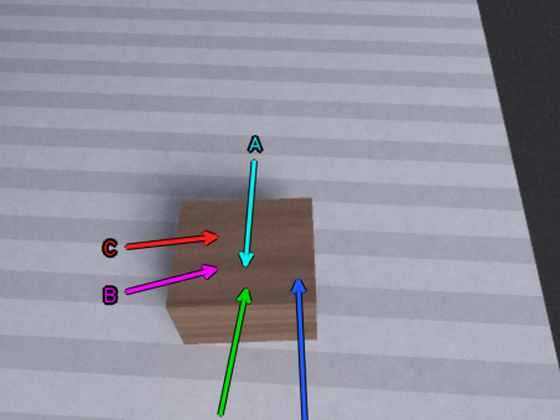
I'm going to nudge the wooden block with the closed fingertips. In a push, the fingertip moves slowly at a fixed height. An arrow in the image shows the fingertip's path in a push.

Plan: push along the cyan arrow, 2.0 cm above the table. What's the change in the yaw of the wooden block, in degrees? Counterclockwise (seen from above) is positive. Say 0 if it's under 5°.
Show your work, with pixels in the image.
The push goes from [254, 161] to [245, 263].
In the image, it goes mostly down.
The center of mass is at [248, 270]. Projected to the push's height, it's at [246, 258].
The push's line passes through the center of mass.
Pushing down, through the center of mass, slides it with almost no turn.
Answer: 0
